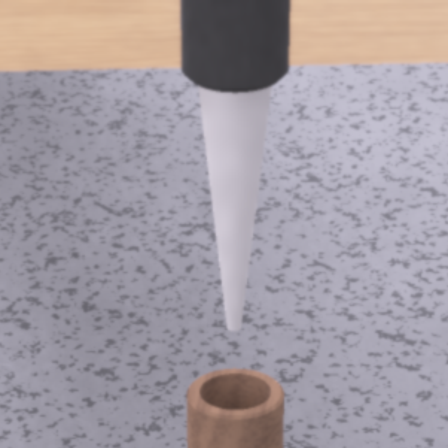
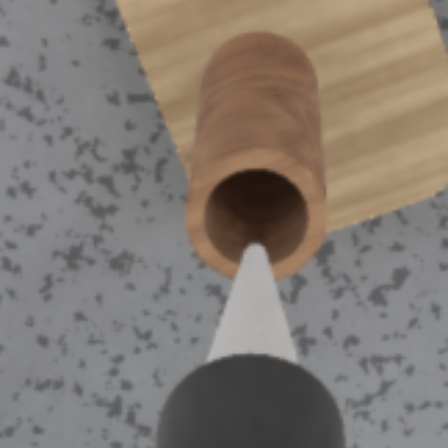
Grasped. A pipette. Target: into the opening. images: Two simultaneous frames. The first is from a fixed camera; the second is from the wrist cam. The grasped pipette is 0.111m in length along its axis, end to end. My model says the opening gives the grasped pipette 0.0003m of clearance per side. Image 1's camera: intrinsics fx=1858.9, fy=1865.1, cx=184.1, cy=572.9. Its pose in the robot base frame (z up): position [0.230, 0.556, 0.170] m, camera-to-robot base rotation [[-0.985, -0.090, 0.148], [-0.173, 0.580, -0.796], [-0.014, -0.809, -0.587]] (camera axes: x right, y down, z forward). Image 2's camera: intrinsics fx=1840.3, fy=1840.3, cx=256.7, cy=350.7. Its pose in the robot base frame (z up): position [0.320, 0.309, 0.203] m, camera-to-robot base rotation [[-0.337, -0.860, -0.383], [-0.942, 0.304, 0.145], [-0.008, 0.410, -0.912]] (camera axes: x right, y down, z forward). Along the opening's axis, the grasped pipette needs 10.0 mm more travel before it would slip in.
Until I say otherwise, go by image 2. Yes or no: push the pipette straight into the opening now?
Yes. It's lined up and straight, so push it straight in.
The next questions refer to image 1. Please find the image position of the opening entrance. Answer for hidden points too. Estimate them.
(235,391)
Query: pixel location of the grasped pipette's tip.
(234,327)
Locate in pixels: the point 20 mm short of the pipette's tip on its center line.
(234,192)
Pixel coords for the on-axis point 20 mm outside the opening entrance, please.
(235,262)
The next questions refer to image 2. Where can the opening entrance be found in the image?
(256,218)
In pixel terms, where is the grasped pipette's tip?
(255,254)
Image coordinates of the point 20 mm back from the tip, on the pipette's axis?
(253,343)
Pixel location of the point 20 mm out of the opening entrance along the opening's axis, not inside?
(254,298)
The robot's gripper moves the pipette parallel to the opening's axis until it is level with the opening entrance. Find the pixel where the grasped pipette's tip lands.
(256,216)
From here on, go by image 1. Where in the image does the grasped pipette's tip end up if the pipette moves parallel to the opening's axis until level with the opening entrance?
(234,391)
